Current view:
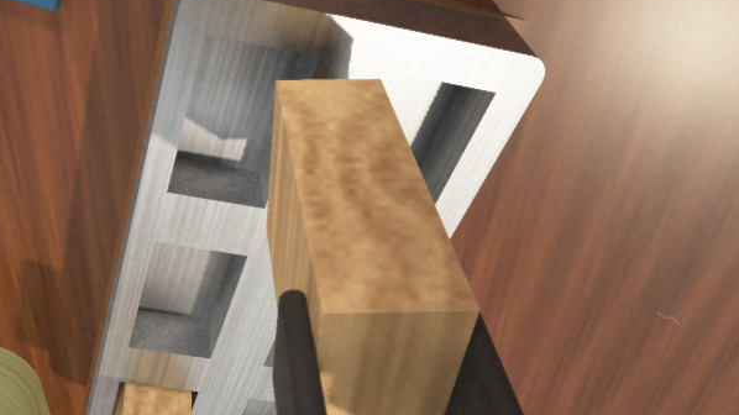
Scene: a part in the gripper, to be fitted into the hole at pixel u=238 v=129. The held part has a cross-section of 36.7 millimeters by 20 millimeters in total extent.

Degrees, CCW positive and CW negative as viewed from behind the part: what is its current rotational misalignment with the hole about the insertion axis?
13°
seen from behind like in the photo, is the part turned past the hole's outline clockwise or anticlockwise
anticlockwise
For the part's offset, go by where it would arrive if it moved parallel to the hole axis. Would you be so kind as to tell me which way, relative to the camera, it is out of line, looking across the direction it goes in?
Away from the camera
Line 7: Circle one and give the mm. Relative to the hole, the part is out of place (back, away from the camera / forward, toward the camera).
Back, away from the camera, 3.8 mm
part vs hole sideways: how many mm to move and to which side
15.6 mm, left
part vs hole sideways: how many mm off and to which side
15.6 mm, right
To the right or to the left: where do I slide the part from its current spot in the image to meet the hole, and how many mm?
To the left, 15.6 mm
